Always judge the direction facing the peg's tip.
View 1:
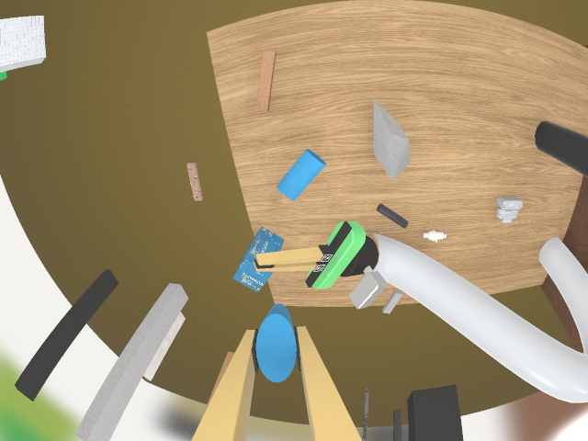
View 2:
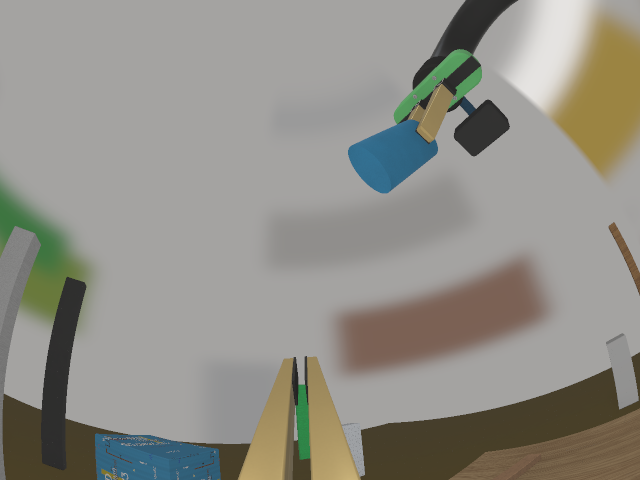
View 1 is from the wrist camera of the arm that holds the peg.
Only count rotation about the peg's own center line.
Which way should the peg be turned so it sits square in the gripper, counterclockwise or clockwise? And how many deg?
Clockwise, 4.1°
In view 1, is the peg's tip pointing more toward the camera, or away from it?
Away
